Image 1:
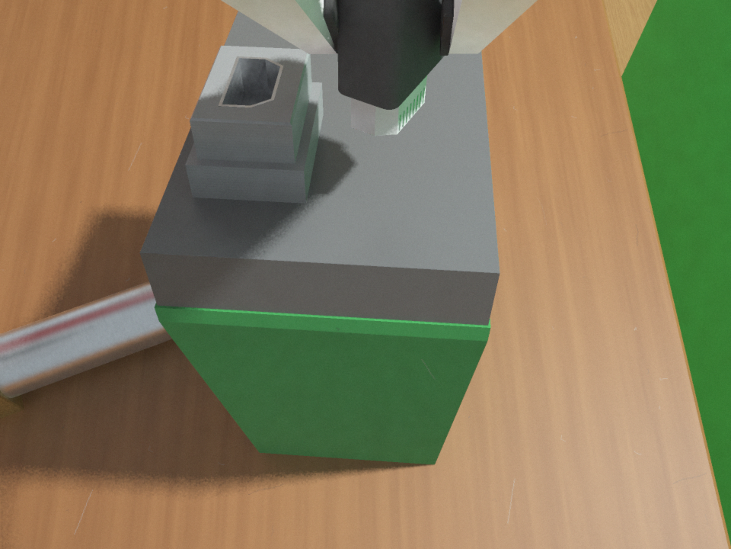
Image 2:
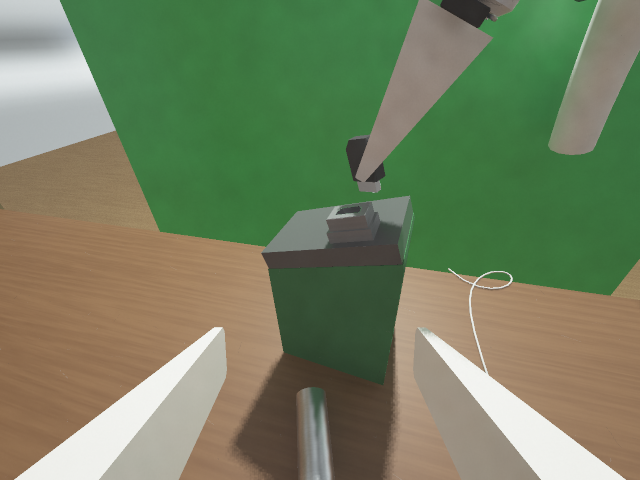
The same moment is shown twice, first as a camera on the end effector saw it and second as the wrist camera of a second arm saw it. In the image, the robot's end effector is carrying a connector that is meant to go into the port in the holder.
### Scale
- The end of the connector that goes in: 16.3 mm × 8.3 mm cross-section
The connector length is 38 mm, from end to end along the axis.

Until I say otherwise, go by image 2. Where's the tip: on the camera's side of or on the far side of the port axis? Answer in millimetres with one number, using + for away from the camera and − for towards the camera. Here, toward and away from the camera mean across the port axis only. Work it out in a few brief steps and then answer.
Image 2: tip at (371, 189), port at (348, 210)
Image 1: tip at (391, 112), port at (253, 81)
Let g be the gap along the axis, d the offset away from image 2's camera, and s the offset to the right in image 2
s ≈ 18.9 mm
In image 2 it looks 9.7 mm out along the axis: 0.92 g + 0.4 d - 0.02 s = 9.7
In image 1 it looks 24.9 mm across the axis (right is positive): 0.99 d + 0.1 s = 24.9
Solving: g = 0.8 mm, d = 23.2 mm
=> 23.2
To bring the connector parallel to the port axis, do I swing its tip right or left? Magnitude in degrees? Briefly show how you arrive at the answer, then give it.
Tip at (371, 189)
30 mm back along its center line: (362, 149)
If it were straight, that would be at (361, 149)
The difference has a component of 1.2 px right
At about 1.5 px/mm, that's 1.2 / 1.5 = 0.8 mm
Its rear end leans asin(0.8 / 30) = 2° that way, so its tip points left
=> 2° right
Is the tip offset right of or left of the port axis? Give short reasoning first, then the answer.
Tip at (371, 189), port at (348, 210)
Gap along the axis ≈ 0.9 mm
Pushed straight in, it lands at (371, 190)
Its miss has a component of 27.2 px right
Scale that way ≈ 1.44 px/mm
Offset = 27.2 / 1.44 = 18.9 mm
=> Right
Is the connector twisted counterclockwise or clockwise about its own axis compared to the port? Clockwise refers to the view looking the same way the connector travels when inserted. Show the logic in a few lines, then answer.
Across its tip, its midline runs from (362, 189) to (380, 190)
Matched to the port, that would run from (360, 191) to (382, 188)
So it's rolled about 25° clockwise
=> Clockwise
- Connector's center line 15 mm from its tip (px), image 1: (395, 39)
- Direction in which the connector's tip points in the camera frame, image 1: [-0.02, 0.66, 0.75]
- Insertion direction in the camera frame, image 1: [-0.01, 0.68, 0.74]
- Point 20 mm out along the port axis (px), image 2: (340, 183)
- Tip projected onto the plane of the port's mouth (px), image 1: (391, 116)
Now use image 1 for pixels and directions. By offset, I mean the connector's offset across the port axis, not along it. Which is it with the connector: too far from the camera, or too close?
Too close to the camera, 13.6 mm.
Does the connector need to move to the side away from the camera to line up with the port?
Yes
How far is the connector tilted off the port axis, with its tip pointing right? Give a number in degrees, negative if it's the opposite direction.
-1
